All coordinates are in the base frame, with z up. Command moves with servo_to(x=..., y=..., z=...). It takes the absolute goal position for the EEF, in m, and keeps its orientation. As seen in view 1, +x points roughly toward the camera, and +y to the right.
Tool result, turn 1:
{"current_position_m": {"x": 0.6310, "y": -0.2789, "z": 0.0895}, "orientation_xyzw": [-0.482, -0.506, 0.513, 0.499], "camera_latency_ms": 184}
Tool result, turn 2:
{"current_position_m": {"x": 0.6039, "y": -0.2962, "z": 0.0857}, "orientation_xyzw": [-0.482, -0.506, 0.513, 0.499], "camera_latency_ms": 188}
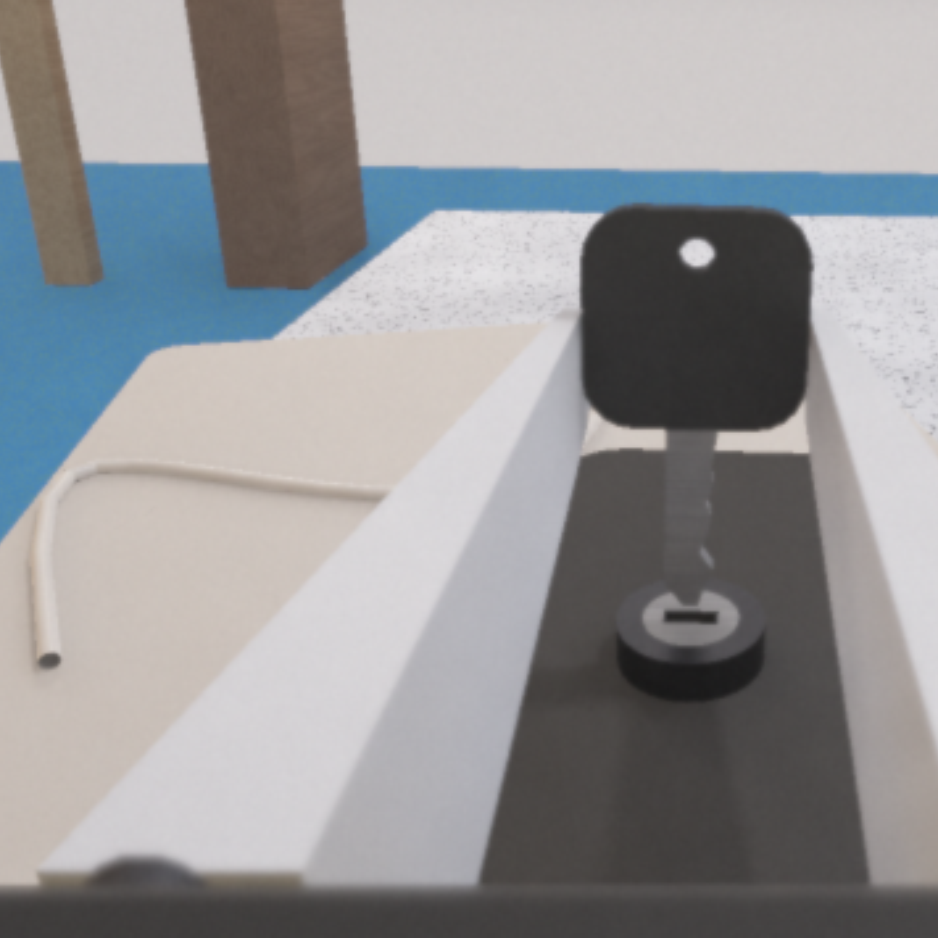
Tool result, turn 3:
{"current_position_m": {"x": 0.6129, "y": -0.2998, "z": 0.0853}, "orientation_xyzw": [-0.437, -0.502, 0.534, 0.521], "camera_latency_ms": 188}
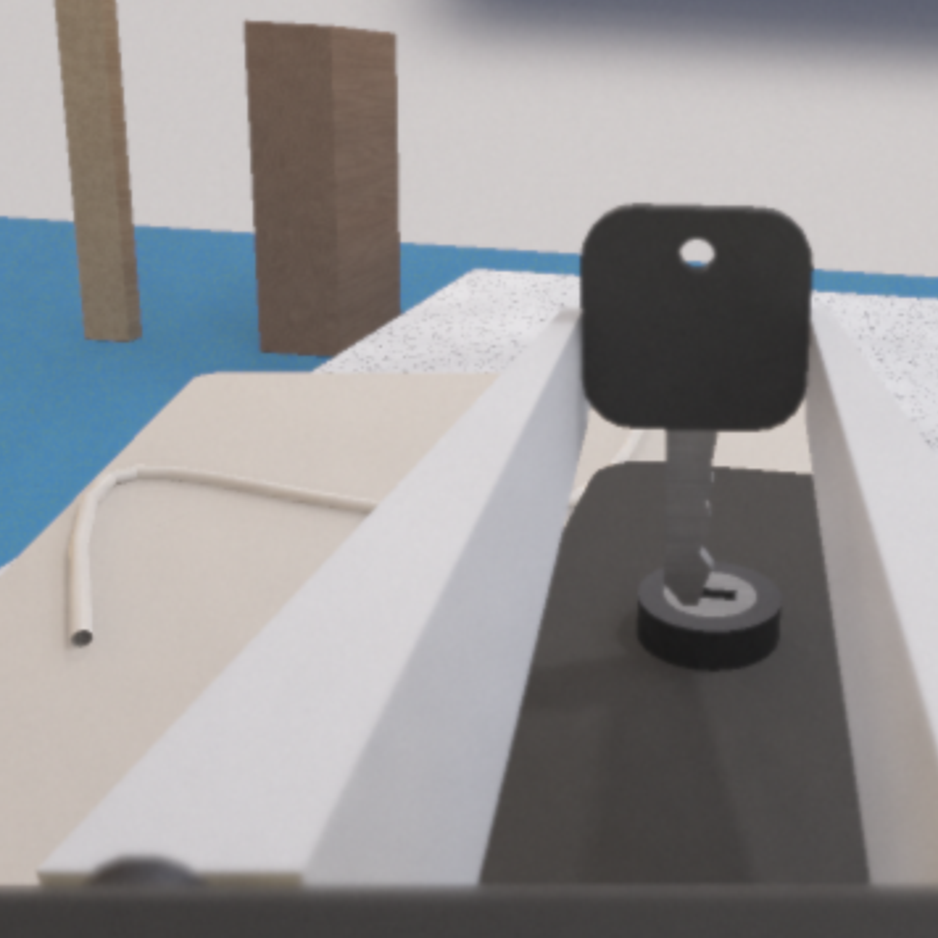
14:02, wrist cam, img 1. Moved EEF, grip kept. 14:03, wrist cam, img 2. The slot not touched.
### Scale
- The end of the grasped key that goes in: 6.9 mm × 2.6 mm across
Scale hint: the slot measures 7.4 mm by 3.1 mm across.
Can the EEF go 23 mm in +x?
servo_to(x=0.6359, y=-0.2998, z=0.0853)
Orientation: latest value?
[-0.437, -0.502, 0.534, 0.521]
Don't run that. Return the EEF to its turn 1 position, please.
servo_to(x=0.6310, y=-0.2789, z=0.0895)
